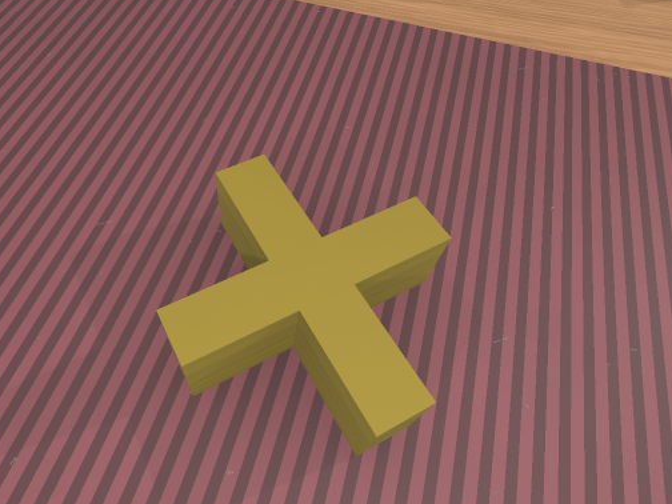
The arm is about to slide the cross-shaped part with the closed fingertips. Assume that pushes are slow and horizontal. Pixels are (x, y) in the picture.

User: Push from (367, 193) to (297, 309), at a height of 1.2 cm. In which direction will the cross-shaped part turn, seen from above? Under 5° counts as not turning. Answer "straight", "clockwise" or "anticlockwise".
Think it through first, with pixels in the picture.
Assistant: In the picture, it goes mostly down.
The center of mass is at (306, 294). Projected to the push's height, it's at (305, 298).
The push's line passes through the center of mass.
Pushing down, through the center of mass, slides it with almost no turn.
Answer: straight
